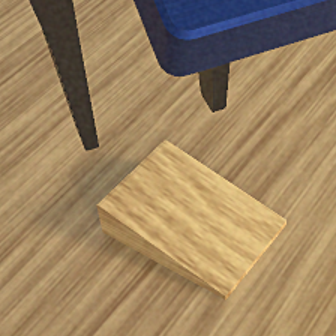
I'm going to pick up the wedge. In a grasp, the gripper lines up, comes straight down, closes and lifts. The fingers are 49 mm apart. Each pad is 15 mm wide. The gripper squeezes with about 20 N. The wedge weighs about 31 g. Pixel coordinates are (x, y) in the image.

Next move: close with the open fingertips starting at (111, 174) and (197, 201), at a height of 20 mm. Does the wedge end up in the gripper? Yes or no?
No
